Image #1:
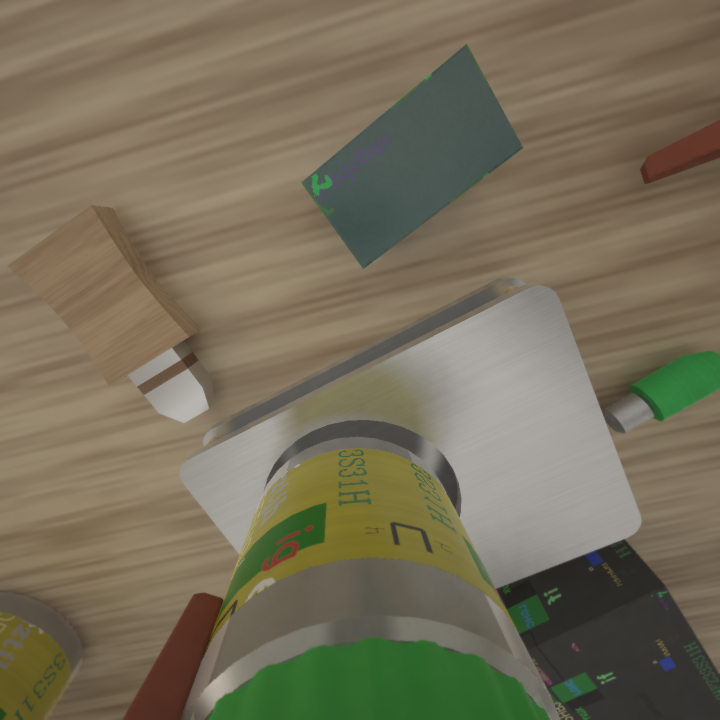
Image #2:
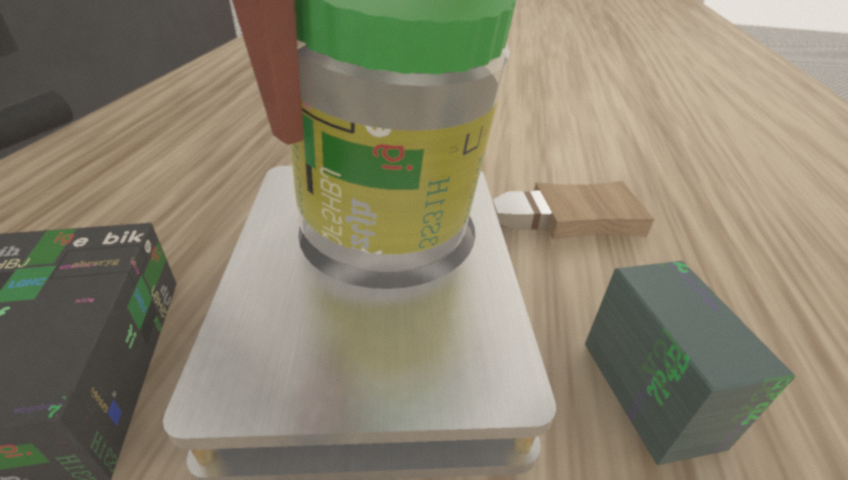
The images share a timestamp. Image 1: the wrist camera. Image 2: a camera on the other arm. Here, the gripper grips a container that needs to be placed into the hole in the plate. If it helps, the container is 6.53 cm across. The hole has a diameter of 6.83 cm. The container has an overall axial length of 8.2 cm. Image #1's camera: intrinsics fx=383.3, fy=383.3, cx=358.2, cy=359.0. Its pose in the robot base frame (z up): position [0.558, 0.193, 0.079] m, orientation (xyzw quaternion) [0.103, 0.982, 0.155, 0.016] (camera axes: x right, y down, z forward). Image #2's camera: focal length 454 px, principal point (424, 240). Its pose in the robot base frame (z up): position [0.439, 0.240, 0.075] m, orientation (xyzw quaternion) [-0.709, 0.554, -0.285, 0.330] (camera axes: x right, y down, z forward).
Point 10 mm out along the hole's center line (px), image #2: (387, 205)
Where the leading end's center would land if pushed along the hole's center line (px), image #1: (354, 517)
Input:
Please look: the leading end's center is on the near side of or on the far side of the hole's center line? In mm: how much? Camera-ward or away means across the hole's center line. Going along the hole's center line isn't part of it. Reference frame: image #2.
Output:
Far side, 4 mm
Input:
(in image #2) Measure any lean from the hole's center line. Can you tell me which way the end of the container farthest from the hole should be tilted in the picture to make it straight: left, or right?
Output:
Left
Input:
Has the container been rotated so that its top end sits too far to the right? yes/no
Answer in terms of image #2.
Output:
yes
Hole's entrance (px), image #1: (362, 509)
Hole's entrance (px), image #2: (388, 227)
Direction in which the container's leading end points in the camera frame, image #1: [-0.05, -0.20, 0.98]
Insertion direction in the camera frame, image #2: [-0.04, 0.78, 0.62]
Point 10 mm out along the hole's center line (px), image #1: (362, 530)
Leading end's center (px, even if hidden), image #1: (354, 525)
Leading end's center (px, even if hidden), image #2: (383, 213)
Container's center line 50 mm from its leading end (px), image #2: (393, 93)
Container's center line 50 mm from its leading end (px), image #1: (363, 673)
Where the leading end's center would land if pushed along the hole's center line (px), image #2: (384, 221)
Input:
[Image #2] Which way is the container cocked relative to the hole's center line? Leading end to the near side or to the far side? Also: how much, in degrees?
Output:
Far side, 5.8 deg
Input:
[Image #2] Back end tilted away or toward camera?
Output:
toward
